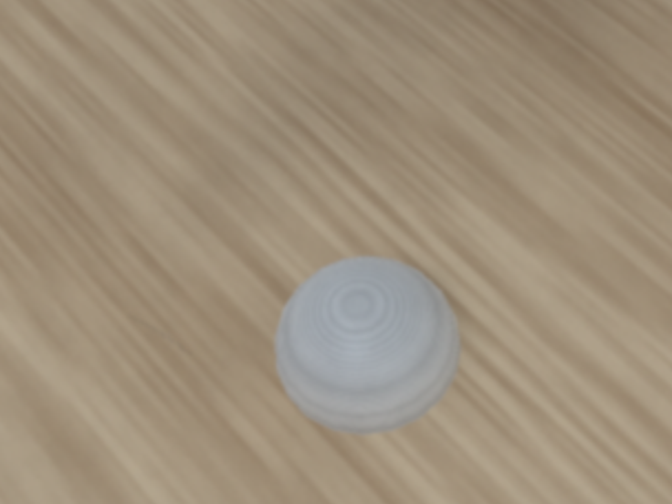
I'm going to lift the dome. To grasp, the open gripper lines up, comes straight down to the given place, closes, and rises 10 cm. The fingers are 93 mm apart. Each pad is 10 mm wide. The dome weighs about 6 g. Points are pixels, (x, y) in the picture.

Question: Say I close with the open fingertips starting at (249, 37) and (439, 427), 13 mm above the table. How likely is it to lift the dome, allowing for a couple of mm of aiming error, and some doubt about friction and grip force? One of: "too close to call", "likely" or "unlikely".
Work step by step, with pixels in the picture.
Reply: Way in: clear.
The fingers overlap it by 4 mm from their tips.
They meet a corner or a slope.
That's too steep for friction to hold.
Answer: unlikely
